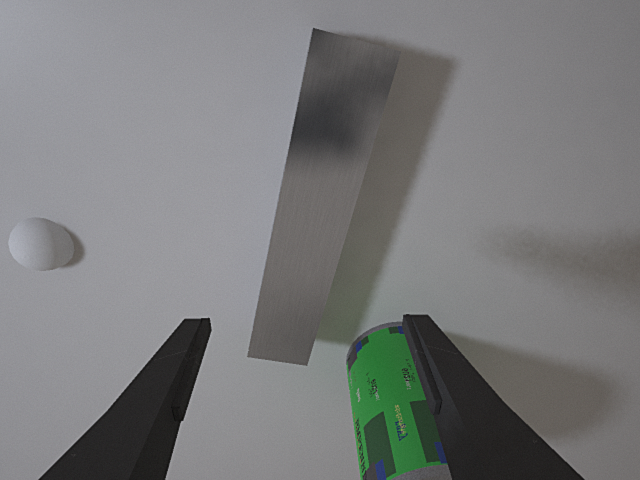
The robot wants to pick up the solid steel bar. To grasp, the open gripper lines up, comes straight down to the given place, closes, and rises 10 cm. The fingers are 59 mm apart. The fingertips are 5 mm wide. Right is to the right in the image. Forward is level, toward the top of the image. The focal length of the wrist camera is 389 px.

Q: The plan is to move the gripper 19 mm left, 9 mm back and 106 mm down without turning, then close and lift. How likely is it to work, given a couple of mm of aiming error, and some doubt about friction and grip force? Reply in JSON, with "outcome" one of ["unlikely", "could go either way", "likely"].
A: {"outcome": "unlikely"}

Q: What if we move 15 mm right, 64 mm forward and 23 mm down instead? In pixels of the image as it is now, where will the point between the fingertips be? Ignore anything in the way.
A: (355, 90)

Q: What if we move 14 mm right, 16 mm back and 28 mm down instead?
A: (344, 305)
